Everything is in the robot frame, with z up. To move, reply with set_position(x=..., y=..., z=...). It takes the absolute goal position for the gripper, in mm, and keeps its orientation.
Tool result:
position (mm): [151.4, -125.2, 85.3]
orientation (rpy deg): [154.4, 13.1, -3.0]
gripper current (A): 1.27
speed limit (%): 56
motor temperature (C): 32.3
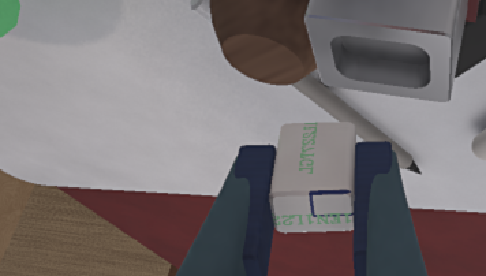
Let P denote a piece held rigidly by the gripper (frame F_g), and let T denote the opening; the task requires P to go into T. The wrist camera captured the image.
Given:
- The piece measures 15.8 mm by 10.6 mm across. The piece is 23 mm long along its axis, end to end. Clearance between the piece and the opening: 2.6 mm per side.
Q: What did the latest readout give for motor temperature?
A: 32.3 C

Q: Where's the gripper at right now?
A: [151.4, -125.2, 85.3]

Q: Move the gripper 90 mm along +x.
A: set_position(x=241.4, y=-125.2, z=85.3)

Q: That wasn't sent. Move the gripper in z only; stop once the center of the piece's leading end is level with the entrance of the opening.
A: set_position(x=151.4, y=-125.2, z=68.9)
